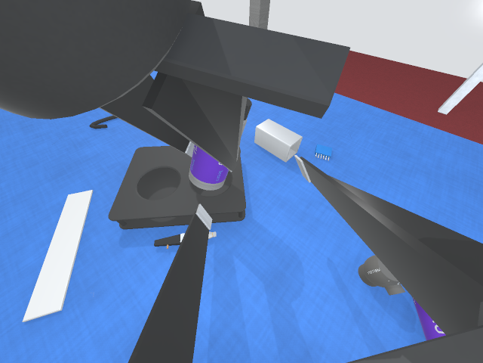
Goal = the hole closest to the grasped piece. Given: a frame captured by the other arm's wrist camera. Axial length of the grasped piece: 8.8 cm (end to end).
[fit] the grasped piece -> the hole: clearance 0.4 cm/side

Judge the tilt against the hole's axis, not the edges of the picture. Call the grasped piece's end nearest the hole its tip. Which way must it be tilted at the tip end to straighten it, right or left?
right
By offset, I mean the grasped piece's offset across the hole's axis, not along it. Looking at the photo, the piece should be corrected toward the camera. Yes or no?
No
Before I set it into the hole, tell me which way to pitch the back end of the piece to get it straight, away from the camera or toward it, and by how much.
Toward the camera by 6.0°
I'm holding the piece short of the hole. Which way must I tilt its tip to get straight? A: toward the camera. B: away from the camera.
B
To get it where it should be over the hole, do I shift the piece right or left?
right
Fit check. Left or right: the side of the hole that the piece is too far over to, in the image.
Left
